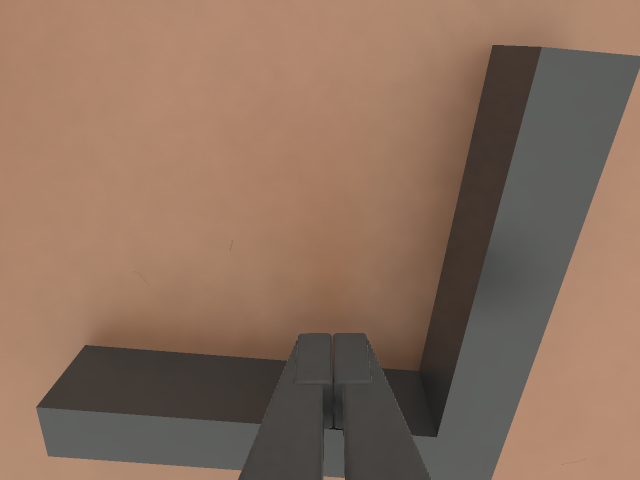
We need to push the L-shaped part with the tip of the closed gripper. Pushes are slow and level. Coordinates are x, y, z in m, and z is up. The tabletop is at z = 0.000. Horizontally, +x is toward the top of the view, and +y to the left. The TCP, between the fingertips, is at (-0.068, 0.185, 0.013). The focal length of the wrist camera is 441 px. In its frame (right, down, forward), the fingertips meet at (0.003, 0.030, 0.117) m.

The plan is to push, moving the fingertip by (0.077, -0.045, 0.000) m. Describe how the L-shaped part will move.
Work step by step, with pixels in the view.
The push goes from (332, 354) to (571, 32).
In the view, it goes mostly up.
The center of mass is at (363, 352).
The push's line passes left of the center of mass.
Pushing up, left of the center of mass, turns it clockwise.
Answer: It slides, and turns clockwise by about 10° (seen from above).

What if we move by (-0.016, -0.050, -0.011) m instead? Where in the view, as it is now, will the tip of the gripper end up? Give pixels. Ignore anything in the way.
(497, 373)

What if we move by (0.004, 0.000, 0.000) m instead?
(332, 343)
